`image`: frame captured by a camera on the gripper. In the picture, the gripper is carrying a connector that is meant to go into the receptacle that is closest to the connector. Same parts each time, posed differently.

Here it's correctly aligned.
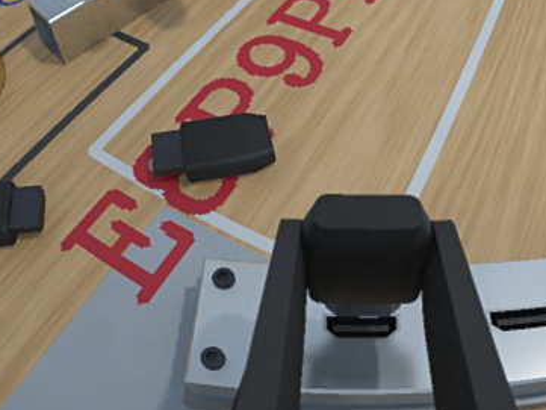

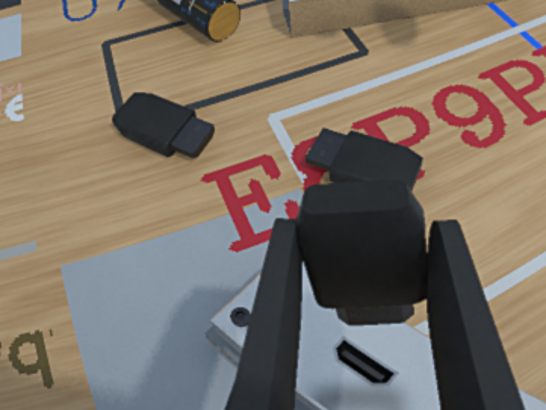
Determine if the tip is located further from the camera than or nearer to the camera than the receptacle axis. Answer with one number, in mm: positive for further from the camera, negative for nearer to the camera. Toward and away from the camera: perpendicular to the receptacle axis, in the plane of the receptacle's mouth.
+0.5
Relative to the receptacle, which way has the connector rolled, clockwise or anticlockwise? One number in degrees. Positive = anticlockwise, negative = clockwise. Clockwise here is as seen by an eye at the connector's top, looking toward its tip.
+37.7
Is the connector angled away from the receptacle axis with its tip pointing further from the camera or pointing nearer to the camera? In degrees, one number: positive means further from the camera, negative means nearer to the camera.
-7.1
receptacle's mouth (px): (362, 364)

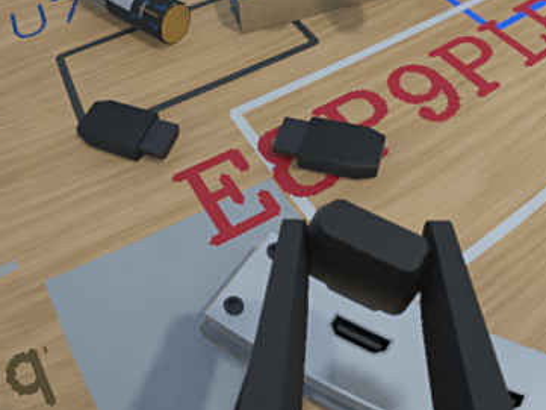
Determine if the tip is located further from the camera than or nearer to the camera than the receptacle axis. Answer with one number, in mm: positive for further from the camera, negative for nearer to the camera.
-1.5
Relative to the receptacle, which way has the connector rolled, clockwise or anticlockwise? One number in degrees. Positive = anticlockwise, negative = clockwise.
+3.0
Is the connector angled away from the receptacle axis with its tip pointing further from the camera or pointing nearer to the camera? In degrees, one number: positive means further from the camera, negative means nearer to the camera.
+11.1
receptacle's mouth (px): (358, 336)

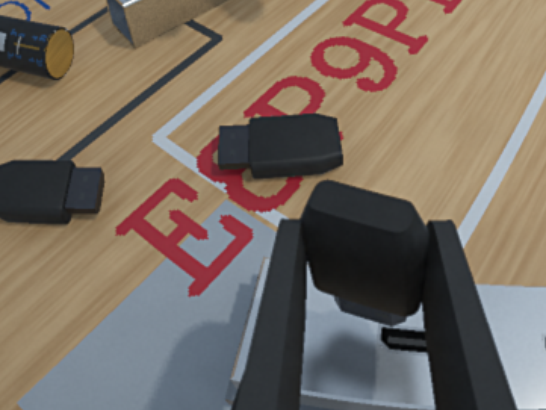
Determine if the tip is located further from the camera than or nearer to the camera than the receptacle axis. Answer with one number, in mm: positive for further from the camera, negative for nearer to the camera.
+0.5
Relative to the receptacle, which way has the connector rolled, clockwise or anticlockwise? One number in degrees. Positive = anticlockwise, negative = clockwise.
-12.9
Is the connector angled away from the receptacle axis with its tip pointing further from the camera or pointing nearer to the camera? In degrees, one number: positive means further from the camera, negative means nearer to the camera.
-2.2
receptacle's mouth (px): (416, 341)

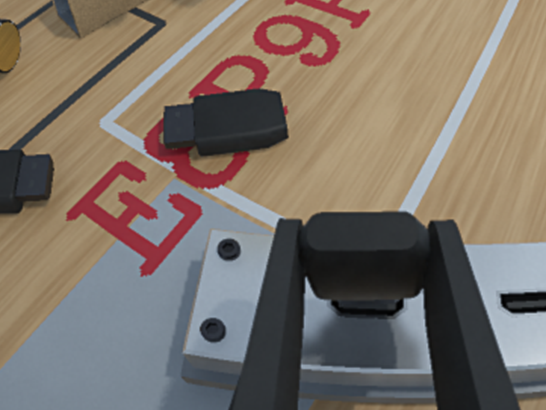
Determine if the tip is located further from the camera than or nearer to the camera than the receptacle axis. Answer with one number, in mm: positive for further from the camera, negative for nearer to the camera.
0.0
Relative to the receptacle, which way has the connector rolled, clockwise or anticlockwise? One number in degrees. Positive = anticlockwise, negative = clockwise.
+2.6
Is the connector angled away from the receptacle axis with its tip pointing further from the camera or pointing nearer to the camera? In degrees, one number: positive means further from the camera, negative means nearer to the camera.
+9.6
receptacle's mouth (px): (367, 304)

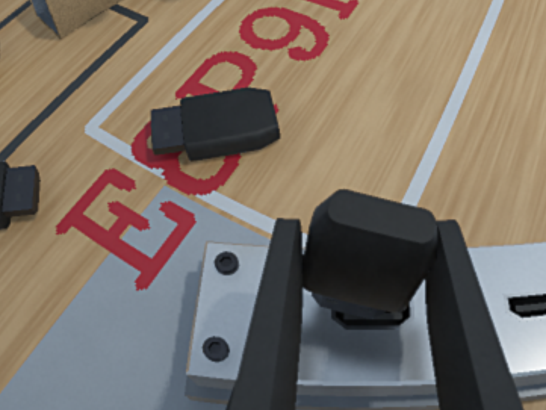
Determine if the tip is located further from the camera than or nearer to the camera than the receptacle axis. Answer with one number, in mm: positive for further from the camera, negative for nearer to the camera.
+0.7
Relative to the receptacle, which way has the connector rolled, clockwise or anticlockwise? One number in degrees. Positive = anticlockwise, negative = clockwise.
-11.8
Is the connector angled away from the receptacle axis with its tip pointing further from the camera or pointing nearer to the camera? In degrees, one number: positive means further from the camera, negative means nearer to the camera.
-0.9
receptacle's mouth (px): (373, 314)

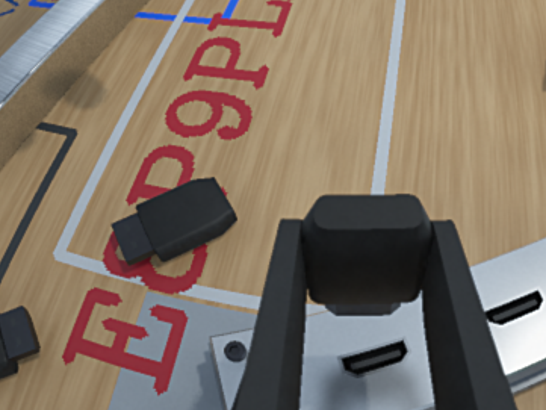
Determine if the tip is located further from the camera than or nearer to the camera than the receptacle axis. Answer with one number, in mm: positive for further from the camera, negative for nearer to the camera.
+3.9
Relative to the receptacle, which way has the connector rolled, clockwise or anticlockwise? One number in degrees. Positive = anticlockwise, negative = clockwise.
-15.9
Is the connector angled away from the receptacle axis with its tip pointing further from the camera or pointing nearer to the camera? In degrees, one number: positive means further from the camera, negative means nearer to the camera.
-1.0
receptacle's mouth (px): (375, 358)

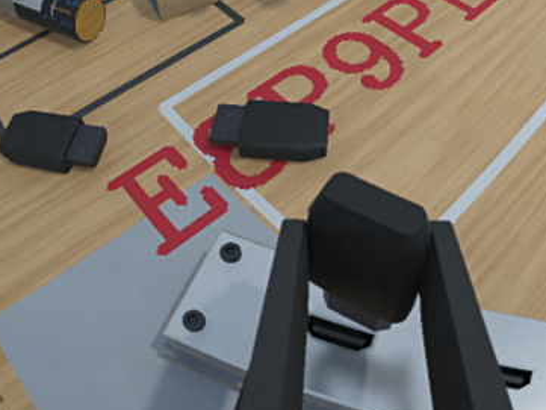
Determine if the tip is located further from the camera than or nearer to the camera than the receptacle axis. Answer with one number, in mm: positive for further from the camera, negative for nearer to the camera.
-0.8
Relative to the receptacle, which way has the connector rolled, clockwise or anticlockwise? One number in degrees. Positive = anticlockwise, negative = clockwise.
-10.6
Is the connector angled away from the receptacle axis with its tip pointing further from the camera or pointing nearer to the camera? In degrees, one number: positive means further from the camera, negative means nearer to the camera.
-5.9
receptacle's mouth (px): (338, 334)
